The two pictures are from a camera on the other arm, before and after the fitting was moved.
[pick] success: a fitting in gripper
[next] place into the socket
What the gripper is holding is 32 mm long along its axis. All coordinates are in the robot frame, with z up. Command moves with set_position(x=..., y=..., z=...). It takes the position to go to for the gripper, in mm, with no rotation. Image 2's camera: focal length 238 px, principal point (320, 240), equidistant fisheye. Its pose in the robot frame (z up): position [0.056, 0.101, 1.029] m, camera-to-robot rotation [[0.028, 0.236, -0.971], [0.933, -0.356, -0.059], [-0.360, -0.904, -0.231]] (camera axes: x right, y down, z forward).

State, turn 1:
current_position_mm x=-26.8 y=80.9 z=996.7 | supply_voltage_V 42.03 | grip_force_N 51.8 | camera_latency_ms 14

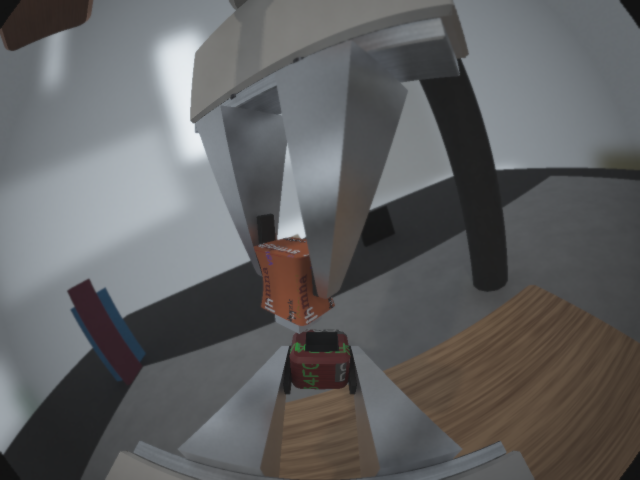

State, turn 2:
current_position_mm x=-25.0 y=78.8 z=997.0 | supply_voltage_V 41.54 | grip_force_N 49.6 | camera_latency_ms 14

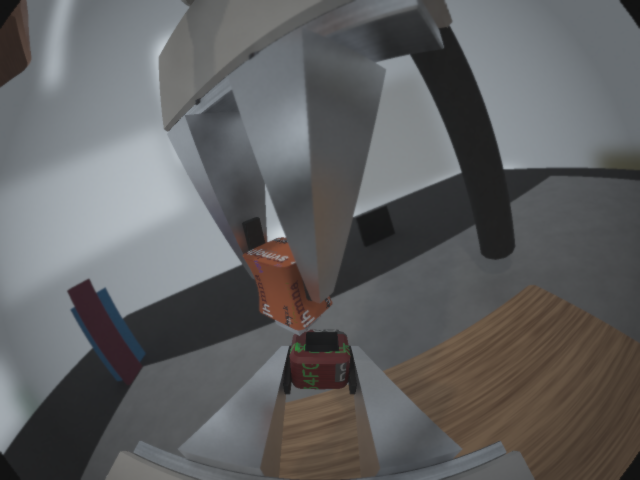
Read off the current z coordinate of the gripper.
997.0 mm
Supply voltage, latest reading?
41.54 V
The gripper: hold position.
set_position(x=-25.0, y=78.8, z=997.0)
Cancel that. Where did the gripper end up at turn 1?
x=-26.8 y=80.9 z=996.7
